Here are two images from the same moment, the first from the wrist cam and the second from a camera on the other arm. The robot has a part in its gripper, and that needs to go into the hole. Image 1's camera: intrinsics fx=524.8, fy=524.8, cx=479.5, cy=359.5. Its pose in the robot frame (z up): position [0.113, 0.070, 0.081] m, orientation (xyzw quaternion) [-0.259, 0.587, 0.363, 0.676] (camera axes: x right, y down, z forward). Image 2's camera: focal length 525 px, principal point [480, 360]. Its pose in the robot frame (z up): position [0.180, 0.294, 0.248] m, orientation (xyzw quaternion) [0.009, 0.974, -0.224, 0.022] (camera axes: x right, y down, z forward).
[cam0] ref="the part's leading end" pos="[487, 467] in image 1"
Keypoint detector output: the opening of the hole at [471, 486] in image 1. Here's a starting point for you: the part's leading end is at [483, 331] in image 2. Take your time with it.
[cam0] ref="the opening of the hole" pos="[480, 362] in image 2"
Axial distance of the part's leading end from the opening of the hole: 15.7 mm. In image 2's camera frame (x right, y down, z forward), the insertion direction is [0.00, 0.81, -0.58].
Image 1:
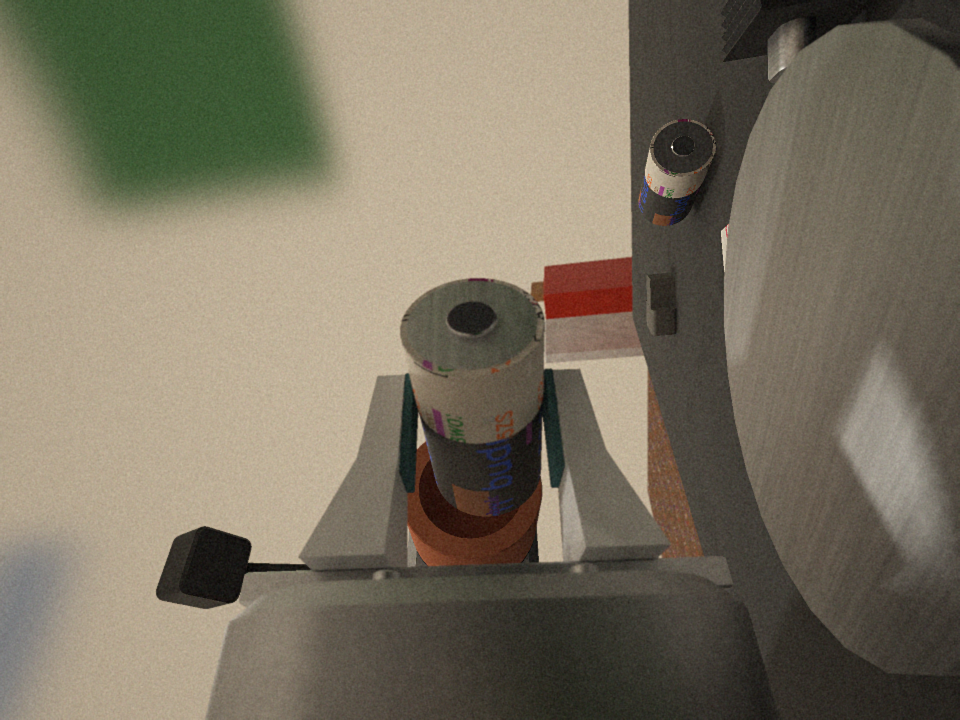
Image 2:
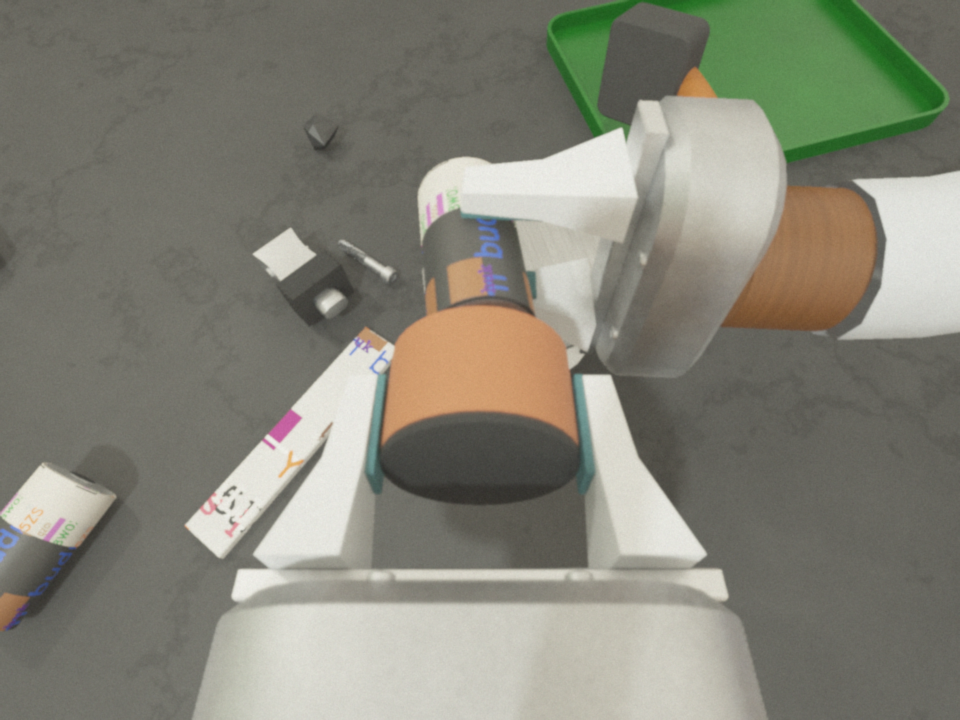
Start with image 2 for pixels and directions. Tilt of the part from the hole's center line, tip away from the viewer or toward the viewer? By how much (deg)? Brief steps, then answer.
Tip at [483, 331]
30 mm back along its center line: [472, 258]
If it were straight, that would be at [482, 261]
The difference has a component of 3.6 px toward the viewer
At about 2.21 px/mm, that's 3.6 / 2.21 = 1.6 mm
Its back end leans asin(1.6 / 30) = 3° that way, so its tip points away from the viewer
So: Away, 3 deg

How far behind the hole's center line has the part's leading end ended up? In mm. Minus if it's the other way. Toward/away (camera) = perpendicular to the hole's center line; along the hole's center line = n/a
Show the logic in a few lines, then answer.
Image 2: tip at [483, 331], hole at [480, 362]
Image 1: tip at [487, 467], hole at [471, 486]
Let g be the gap along the axis, d the offset away from image 2's camera, and s the offset to the right in image 2
s ≈ 0.9 mm
In image 2 it looks 9.5 mm out along the axis: 0.81 g - 0.58 d = 9.5
In image 1 it looks 5.6 mm across the axis (right is positive): 1.0 d - 0.08 s = 5.6
Solving: g = 15.8 mm, d = 5.7 mm
So: 5.7

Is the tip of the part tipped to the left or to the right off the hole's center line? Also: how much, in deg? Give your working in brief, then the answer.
Tip at [483, 331]
30 mm back along its center line: [472, 258]
If it were straight, that would be at [482, 261]
The difference has a component of 10.2 px to the left
At about 2.99 px/mm, that's 10.2 / 2.99 = 3.4 mm
Its back end leans asin(3.4 / 30) = 7° that way, so its tip points to the right
So: Right, 7 deg
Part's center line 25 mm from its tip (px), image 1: [482, 418]
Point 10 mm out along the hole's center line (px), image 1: [470, 473]
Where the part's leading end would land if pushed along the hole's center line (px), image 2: [483, 374]
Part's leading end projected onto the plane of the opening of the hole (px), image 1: [488, 488]

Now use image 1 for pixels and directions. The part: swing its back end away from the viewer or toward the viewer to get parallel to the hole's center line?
Toward

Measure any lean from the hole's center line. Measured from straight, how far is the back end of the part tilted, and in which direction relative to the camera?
7°, away from the camera
